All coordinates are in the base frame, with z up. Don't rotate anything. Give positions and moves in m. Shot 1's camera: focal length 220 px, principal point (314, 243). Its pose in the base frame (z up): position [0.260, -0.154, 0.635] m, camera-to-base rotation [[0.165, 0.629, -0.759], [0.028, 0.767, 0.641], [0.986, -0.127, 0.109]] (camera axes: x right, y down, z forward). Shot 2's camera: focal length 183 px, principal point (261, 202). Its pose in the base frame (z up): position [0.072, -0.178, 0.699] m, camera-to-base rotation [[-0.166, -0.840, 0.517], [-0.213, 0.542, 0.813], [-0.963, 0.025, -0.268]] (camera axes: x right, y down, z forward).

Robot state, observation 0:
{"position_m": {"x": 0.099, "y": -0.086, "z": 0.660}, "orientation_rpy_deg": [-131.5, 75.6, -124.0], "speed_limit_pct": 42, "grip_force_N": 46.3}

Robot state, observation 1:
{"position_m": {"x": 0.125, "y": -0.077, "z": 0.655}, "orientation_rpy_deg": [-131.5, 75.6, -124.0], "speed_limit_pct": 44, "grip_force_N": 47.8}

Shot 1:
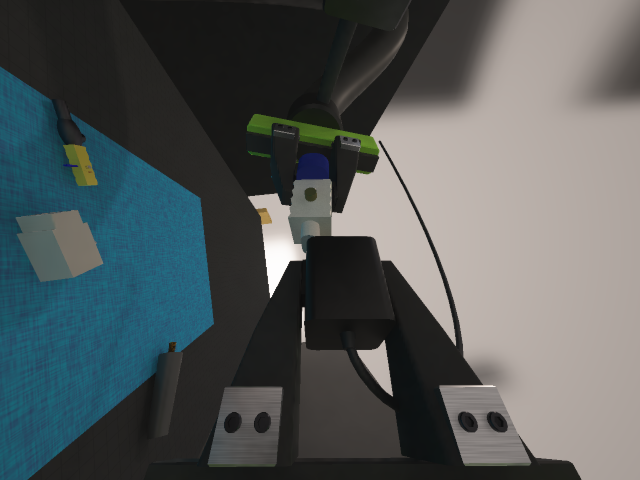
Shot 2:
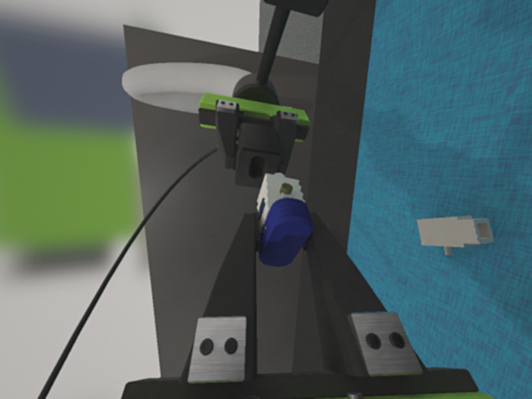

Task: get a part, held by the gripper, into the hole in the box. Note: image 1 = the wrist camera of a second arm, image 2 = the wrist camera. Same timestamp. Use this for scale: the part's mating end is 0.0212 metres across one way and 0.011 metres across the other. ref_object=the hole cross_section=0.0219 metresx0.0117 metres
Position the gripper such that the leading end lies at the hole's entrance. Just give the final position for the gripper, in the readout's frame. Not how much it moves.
{"x": 0.139, "y": -0.080, "z": 0.669}
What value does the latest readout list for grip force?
47.8 N
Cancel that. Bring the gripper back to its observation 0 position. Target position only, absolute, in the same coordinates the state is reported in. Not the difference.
{"x": 0.099, "y": -0.086, "z": 0.660}
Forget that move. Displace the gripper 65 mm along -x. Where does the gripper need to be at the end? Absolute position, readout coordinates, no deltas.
{"x": 0.060, "y": -0.077, "z": 0.655}
